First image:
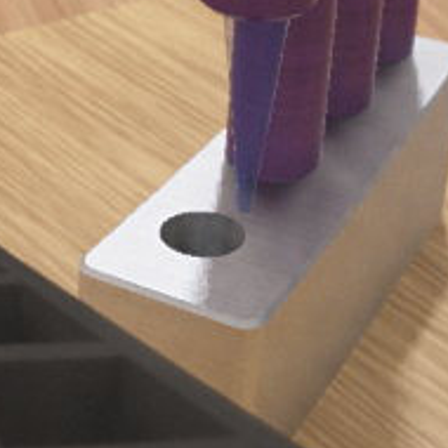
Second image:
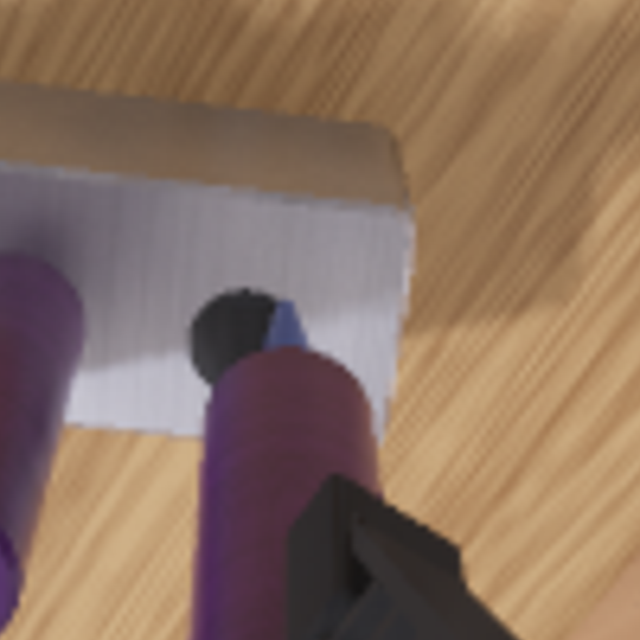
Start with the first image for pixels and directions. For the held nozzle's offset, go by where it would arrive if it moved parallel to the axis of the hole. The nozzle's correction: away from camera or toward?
Away from the camera.

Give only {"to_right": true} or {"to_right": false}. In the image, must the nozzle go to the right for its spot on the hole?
{"to_right": false}

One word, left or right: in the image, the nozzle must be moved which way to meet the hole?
left

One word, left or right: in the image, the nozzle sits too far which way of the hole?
right
